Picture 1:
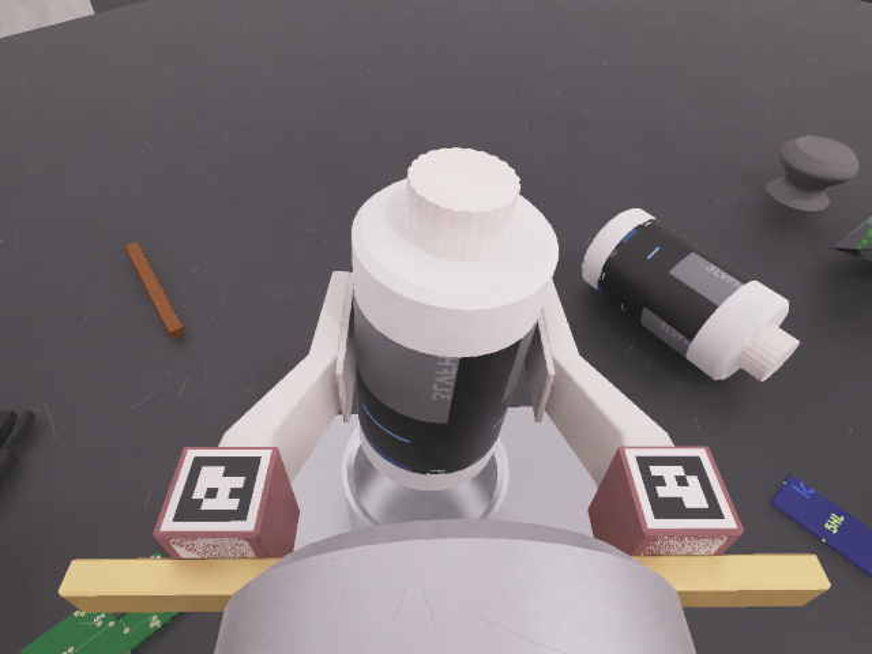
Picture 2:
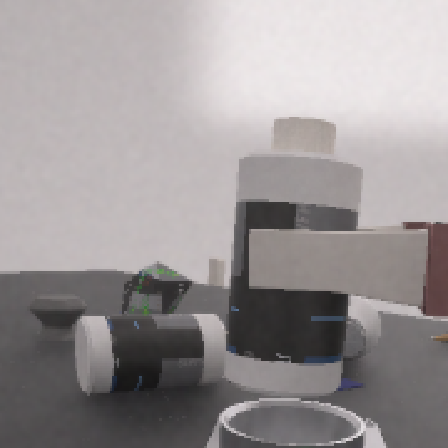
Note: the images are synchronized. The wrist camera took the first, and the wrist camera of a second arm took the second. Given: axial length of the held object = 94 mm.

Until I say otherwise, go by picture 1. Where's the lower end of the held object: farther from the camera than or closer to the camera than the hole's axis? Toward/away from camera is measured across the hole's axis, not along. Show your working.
Picture 1: lower end at (427, 428), hole at (426, 463)
Picture 2: lower end at (281, 383), hole at (292, 419)
Let g be the gap along the axis, d the offset away from picture 1's camera, and s the offset to the right in picture 1
s ≈ -0.2 mm
In picture 1 it looks 11.1 mm out along the axis: 0.48 g + 0.87 d = 11.1
In picture 2 it looks 13.3 mm out along the axis: 0.95 g + 0.04 d + 0.31 s = 13.3
Solving: g = 13.8 mm, d = 5.1 mm
So: farther
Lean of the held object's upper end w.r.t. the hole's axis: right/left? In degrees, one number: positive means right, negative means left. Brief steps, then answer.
Lower end at (427, 428)
50 mm back along its center line: (442, 326)
If it were straight, that would be at (434, 322)
The difference has a component of 8.5 px right
At about 3.91 px/mm, that's 8.5 / 3.91 = 2.2 mm
Its upper end leans asin(2.2 / 50) = 3° that way, so its lower end points left
So: 3
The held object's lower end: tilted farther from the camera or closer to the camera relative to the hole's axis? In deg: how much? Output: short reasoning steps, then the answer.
If it were straight, the held object would be seen about 33° from end-on
It's seen about 31° from end-on
Its upper end leans 33 - 31 = 2° closer to the camera, so its lower end points farther from the camera
So: farther, 2°
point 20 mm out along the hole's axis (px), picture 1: (428, 431)
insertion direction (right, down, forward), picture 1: [-0.05, 0.68, 0.73]
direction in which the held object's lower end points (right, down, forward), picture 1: [-0.09, 0.66, 0.74]
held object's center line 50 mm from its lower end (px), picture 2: (293, 250)
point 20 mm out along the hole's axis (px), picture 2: (295, 369)
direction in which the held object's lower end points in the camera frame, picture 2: [-0.08, 0.98, 0.20]
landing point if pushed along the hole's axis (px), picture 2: (279, 418)
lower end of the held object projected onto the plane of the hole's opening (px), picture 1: (426, 450)
